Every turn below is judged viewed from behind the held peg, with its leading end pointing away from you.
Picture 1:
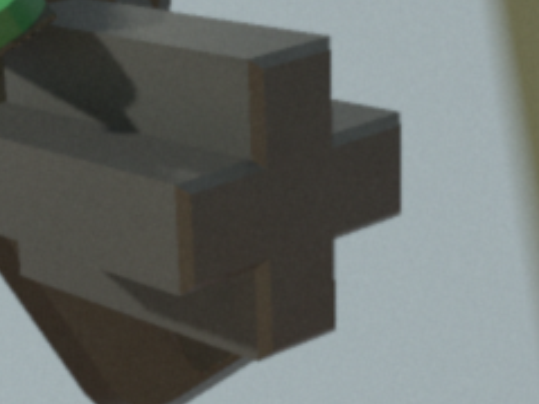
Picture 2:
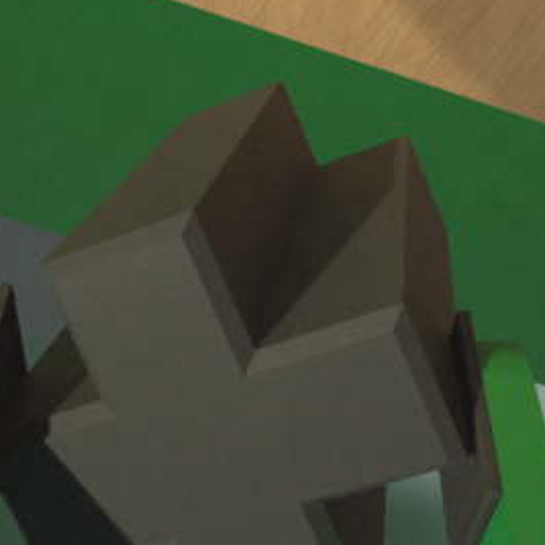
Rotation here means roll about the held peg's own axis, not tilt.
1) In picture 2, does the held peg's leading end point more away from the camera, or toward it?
away

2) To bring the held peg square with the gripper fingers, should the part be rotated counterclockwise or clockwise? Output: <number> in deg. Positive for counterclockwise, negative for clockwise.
-27

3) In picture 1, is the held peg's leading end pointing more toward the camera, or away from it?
toward

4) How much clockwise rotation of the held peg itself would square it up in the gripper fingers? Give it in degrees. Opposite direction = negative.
27
